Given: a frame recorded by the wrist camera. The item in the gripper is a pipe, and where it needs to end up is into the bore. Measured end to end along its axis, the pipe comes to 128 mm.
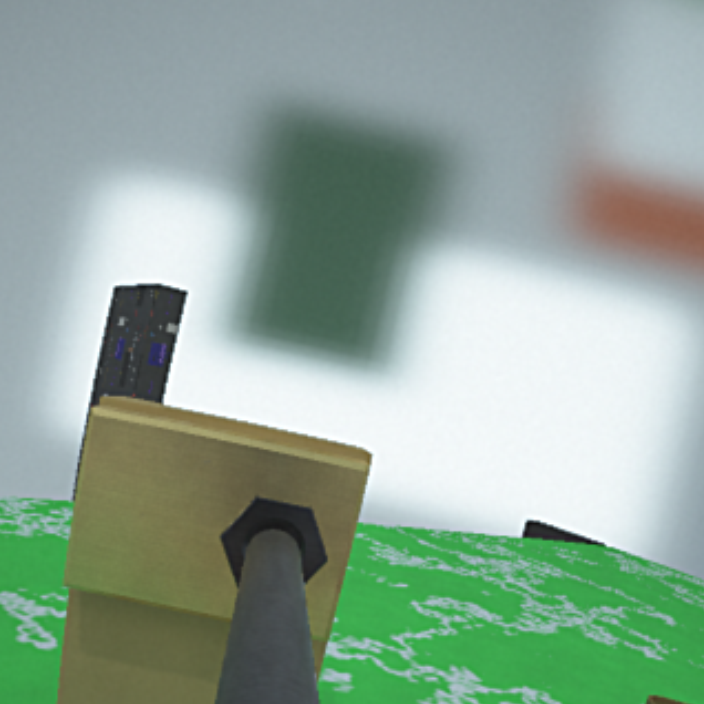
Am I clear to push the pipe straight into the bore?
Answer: Yes. It's lined up and straight, so slide it straight in.

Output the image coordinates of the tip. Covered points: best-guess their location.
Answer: (273, 556)

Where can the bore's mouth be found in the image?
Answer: (274, 549)

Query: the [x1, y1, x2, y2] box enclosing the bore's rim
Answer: [247, 522, 300, 575]

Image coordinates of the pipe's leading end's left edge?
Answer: (245, 556)

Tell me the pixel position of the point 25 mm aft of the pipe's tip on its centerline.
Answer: (271, 583)

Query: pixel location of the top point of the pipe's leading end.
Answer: (272, 529)

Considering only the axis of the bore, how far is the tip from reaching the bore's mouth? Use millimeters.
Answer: Unclear from nearly end-on: probably 0 to 16 mm. A look from the side would settle it.

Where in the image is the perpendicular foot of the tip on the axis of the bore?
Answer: (273, 556)

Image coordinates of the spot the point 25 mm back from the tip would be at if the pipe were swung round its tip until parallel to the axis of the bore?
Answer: (271, 583)

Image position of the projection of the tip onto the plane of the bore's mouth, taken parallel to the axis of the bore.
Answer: (273, 549)
